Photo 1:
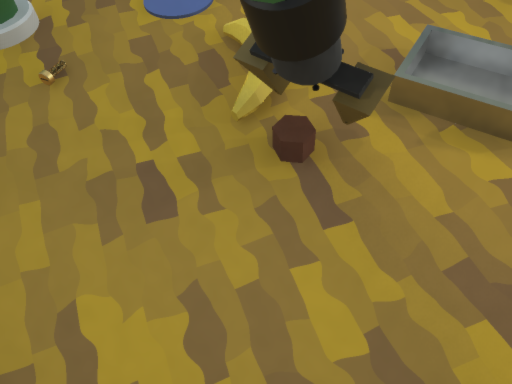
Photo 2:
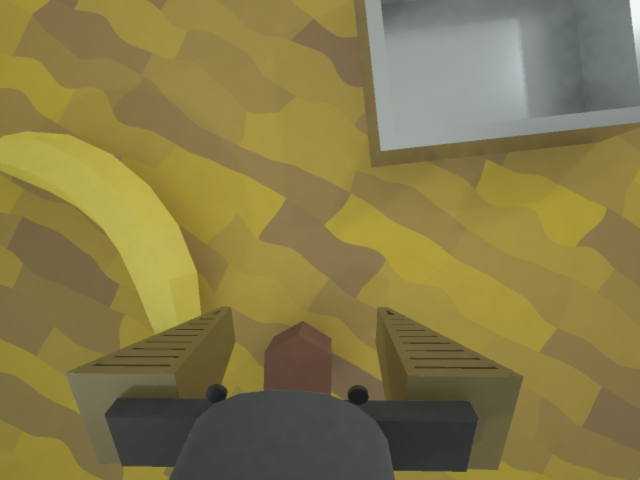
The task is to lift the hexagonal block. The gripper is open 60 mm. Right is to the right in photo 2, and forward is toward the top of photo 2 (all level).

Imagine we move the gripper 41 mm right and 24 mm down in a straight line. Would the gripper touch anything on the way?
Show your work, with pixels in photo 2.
Path of the gripper's tip: (304, 324) to (390, 311)
Height above the table: 37 mm to 14 mm
After 27 mm, a finger hits the hexagonal block at (291, 338).
Answer: Yes.
